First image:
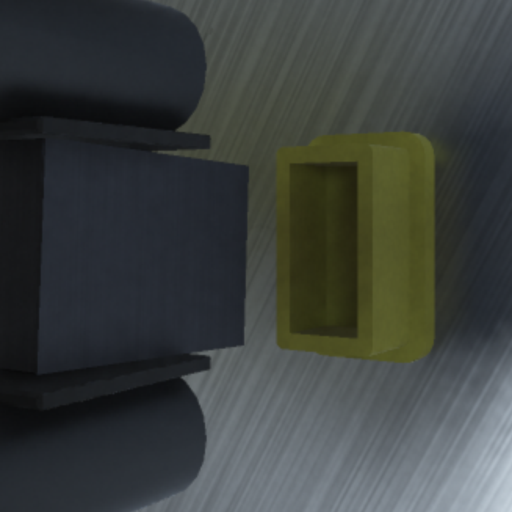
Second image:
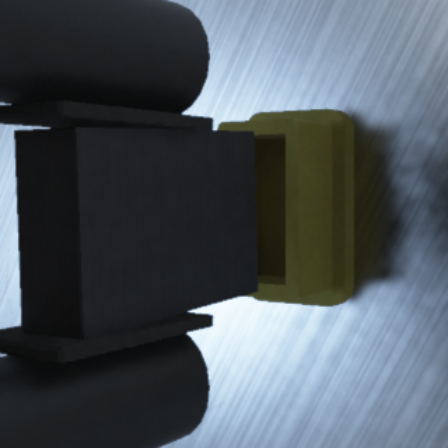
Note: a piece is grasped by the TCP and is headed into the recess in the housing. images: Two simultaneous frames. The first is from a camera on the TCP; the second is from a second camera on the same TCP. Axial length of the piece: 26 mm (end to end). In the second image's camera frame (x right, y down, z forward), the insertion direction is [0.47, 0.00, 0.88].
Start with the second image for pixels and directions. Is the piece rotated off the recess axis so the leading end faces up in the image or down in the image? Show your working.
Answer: Leading end at [229, 211]
20 mm back along its center line: [98, 227]
If it were straight, that would be at [98, 217]
The difference has a component of 9.5 px down in the image
At about 10.72 px/mm, that's 9.5 / 10.72 = 0.9 mm
Its back end leans asin(0.9 / 20) = 3° that way, so its leading end points up in the image
So: up

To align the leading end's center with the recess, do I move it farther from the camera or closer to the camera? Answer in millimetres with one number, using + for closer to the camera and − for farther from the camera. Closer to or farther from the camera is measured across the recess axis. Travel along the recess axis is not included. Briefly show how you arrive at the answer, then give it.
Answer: The second image: leading end at [229, 211], recess at [256, 209]
The first image: leading end at [217, 254], recess at [322, 249]
Let g be the gap along the axis, d the offset away from the second image's camera, and s the offset downward in the second image
s ≈ 0.1 mm
In the second image it looks 3.1 mm out along the axis: 0.58 g + 0.82 d = 3.1
In the first image it looks 10.9 mm out along the axis: 0.54 g - 0.84 d - 0.02 s = 10.9
Solving: g = 12.4 mm, d = -5.0 mm
So: -5.0
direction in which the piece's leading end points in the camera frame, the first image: [0.49, 0.04, 0.87]
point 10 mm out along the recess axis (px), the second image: [208, 211]
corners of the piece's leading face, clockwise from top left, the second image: [200, 133], [254, 131], [259, 291], [205, 287]
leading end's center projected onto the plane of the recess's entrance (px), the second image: [288, 208]
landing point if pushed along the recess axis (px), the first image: [286, 249]
